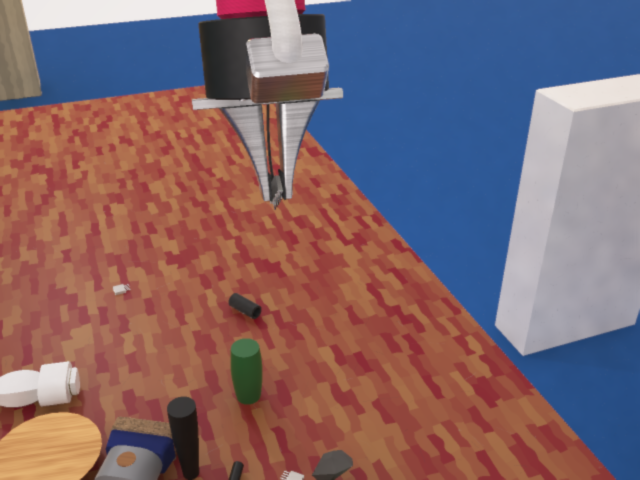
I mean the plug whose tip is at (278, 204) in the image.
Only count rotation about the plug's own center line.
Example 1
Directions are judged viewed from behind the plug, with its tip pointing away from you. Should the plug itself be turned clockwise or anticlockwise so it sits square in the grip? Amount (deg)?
20.4 degrees clockwise

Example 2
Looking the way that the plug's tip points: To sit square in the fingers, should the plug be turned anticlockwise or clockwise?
clockwise

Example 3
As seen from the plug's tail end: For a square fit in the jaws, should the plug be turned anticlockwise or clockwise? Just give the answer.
clockwise

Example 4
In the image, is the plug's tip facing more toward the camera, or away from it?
toward

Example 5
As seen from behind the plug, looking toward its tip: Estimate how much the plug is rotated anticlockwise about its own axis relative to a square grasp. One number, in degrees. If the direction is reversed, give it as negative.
20.4
